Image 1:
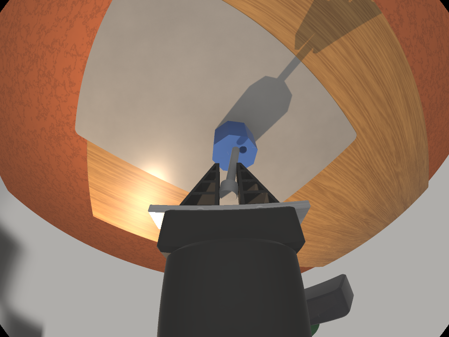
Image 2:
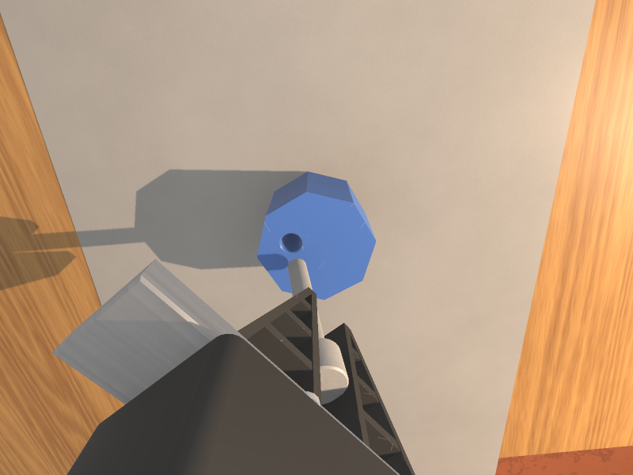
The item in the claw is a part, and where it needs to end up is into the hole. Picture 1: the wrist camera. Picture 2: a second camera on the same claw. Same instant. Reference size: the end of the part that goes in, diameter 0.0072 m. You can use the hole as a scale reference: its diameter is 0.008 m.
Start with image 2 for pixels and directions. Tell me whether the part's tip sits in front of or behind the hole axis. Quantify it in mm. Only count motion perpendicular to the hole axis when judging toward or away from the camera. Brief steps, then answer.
Image 2: leading end at [297, 266], hole at [290, 243]
Image 1: leading end at [235, 149], hole at [243, 149]
Let g be the gap along the axis, d the offset away from image 2's camera, and s the offset to the right in image 2
s ≈ 3.4 mm
In image 2 it looks 8.6 mm out along the axis: 0.42 g + 0.91 d - 0.03 s = 8.6
In image 1 it looks -1.4 mm out along the axis: 0.56 g - 0.71 d + 0.44 s = -1.4
Solving: g = 4.4 mm, d = 7.5 mm
Answer: behind, 7.5 mm

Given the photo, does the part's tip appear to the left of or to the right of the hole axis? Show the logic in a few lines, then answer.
Leading end at [297, 266], hole at [290, 243]
Gap along the axis ≈ 4.3 mm
Pushed straight in, it lands at [297, 261]
Its miss has a component of 8.7 px to the right
Scale that way ≈ 2.53 px/mm
Offset = 8.7 / 2.53 = 3.4 mm
Answer: right

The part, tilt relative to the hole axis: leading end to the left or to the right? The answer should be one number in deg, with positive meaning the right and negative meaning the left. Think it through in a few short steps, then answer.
Leading end at [297, 266]
50 mm back along its center line: [318, 369]
If it were straight, that would be at [288, 358]
The difference has a component of 31.5 px to the right
At about 3.81 px/mm, that's 31.5 / 3.81 = 8.3 mm
Its tail end leans asin(8.3 / 50) = 10° that way, so its leading end points to the left
Answer: -10
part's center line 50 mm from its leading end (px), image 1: [228, 189]
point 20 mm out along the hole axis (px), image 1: [245, 162]
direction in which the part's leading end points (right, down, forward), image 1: [0.15, -0.68, 0.72]
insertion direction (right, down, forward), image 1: [-0.01, -0.64, 0.77]
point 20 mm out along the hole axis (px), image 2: [287, 267]
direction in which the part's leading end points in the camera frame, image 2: [-0.16, -0.46, 0.87]
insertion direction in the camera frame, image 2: [0.00, -0.39, 0.92]
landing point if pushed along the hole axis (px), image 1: [235, 147]

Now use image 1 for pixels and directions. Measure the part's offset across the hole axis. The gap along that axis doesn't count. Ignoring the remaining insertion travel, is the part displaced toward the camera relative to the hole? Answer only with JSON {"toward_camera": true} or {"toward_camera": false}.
{"toward_camera": true}

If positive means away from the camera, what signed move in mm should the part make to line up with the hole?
+4.3 mm

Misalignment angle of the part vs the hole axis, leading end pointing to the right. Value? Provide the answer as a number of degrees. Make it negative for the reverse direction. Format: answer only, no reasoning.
10

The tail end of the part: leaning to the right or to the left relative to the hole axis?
left
